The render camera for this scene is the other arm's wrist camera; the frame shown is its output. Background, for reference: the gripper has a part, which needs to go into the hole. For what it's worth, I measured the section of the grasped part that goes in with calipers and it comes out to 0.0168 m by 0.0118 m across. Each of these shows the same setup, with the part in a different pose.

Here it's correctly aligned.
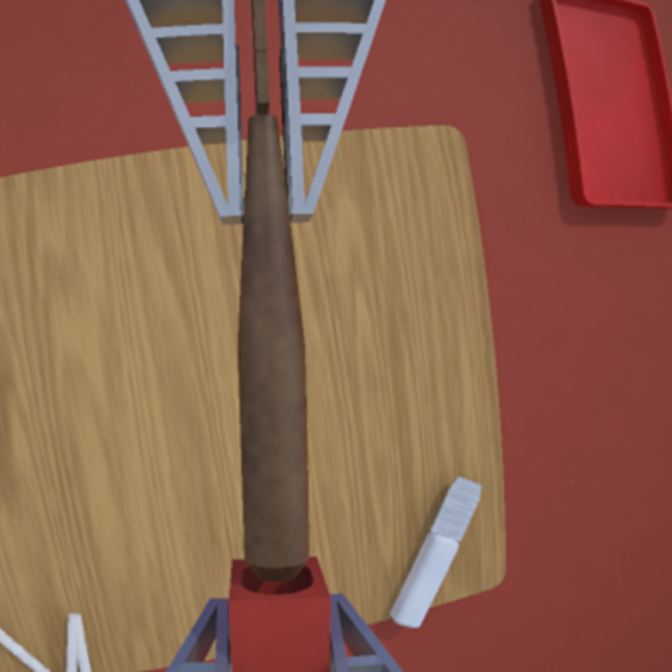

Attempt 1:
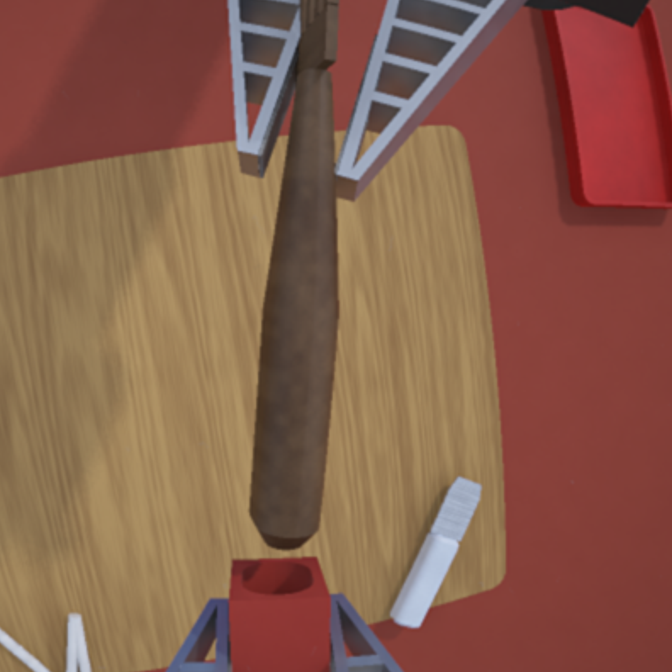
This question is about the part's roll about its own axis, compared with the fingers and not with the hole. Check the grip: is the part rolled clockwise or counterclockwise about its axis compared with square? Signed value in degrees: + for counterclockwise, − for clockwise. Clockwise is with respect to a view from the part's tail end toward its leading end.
21
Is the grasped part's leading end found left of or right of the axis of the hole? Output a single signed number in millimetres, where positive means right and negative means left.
1
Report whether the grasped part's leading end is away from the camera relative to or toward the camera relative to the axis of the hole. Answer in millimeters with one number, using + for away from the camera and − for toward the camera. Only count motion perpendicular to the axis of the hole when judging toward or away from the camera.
1
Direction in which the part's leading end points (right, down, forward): [-0.06, 0.99, 0.15]

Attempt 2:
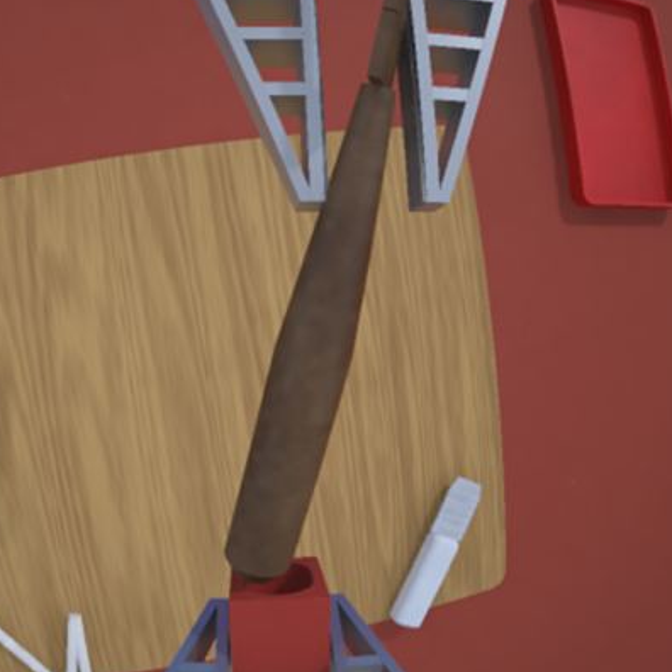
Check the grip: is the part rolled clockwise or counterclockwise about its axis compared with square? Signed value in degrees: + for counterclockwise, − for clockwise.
-18
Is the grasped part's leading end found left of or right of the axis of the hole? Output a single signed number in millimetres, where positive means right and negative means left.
-4
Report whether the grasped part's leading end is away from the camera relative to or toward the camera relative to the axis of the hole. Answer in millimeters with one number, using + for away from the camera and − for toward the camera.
-2
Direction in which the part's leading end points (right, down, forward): [-0.22, 0.93, 0.28]

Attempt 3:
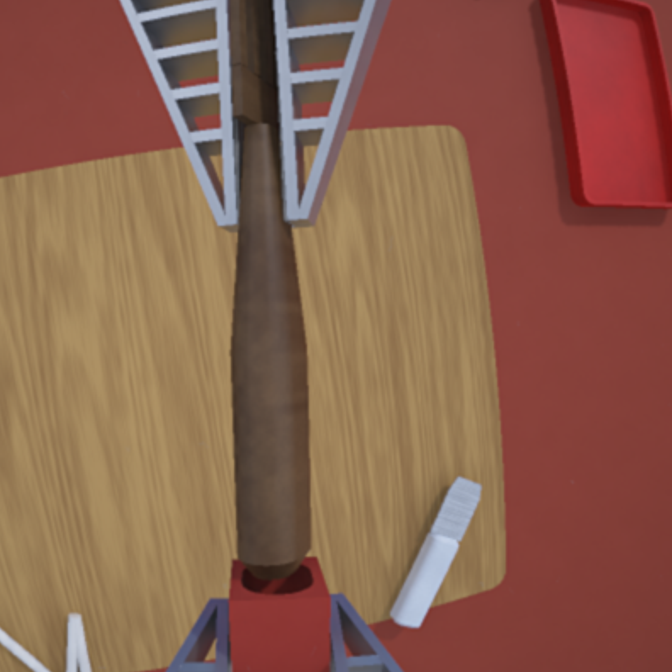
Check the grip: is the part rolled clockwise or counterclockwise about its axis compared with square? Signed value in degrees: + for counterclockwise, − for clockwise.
-13
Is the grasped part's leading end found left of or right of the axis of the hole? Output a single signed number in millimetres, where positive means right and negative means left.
0
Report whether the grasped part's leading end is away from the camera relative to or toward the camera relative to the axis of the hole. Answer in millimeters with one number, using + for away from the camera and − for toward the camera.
3
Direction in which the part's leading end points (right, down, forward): [0.03, 1.00, 0.03]
